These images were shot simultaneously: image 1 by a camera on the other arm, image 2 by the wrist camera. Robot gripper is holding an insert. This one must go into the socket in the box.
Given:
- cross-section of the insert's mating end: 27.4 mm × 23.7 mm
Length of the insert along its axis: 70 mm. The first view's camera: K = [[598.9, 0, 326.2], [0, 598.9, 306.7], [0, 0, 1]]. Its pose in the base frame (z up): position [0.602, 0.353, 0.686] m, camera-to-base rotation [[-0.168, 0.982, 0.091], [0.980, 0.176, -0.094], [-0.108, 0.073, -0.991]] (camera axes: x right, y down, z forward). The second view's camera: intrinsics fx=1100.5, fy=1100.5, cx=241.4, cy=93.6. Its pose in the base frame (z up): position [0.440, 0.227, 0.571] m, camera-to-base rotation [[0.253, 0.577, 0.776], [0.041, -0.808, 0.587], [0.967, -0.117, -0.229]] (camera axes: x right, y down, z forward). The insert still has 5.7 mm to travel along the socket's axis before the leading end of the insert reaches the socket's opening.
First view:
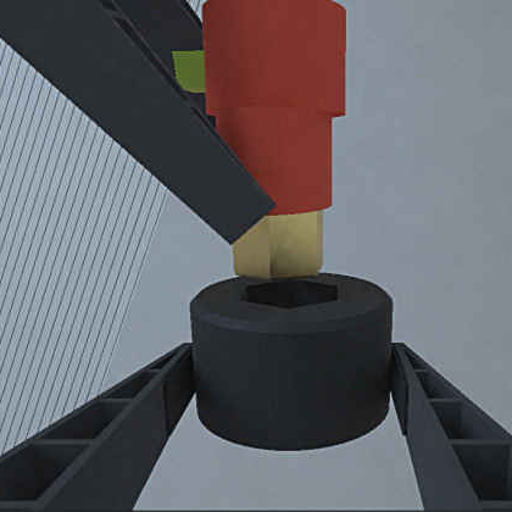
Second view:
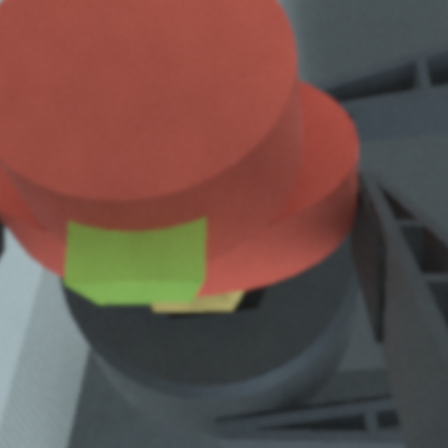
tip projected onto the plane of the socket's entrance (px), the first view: (280, 291)
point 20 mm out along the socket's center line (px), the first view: (289, 224)
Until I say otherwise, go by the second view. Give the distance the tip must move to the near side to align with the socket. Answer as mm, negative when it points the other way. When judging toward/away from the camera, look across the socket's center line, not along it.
-3
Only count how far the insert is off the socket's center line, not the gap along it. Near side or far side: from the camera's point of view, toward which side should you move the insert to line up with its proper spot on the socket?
Far side
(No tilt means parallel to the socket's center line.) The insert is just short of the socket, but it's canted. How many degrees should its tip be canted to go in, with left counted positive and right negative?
+3°
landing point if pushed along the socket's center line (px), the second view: (198, 260)
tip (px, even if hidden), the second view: (196, 249)
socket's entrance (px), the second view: (207, 242)
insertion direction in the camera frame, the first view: [0.00, 0.96, 0.29]
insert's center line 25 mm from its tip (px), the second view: (177, 197)
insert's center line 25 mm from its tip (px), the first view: (278, 184)
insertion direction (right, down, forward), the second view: [0.04, 0.47, 0.88]
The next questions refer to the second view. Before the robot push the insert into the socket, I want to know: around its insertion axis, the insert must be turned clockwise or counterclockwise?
Counterclockwise
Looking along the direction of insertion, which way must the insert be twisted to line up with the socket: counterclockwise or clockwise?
counterclockwise
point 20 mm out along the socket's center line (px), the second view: (199, 202)
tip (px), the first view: (279, 272)
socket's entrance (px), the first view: (290, 292)
